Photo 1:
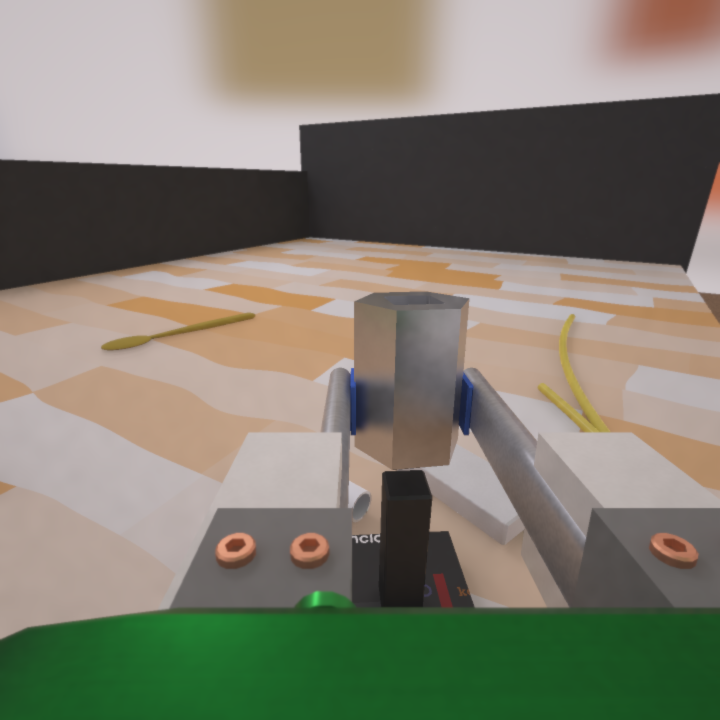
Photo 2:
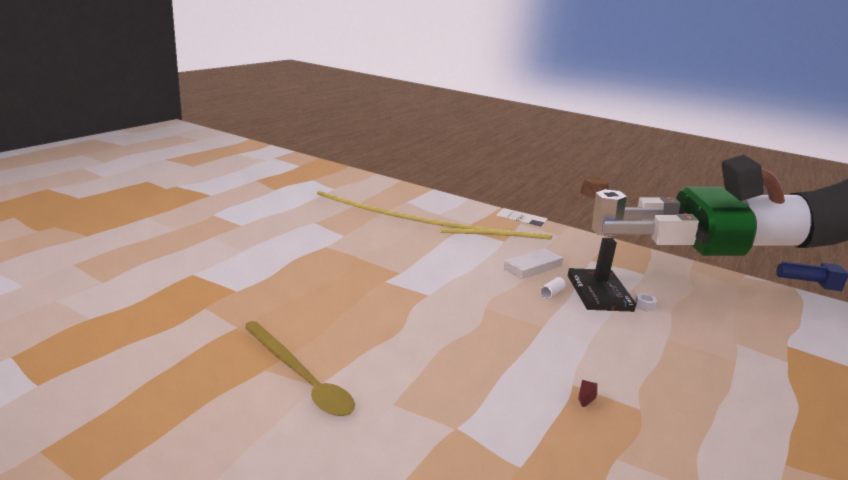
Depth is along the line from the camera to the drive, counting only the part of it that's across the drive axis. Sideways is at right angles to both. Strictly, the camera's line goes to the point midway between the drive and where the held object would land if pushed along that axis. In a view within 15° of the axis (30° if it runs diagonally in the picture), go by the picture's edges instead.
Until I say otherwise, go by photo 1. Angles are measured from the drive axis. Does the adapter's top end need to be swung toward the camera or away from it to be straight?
The top end needs to be swung toward the camera.
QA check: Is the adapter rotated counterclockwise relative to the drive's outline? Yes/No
Yes
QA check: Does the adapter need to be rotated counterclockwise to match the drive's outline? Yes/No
No
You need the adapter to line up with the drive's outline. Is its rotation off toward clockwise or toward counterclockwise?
It's off toward counterclockwise.
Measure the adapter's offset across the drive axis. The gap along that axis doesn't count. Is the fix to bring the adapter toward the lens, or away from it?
Toward the lens, 5.5 mm.
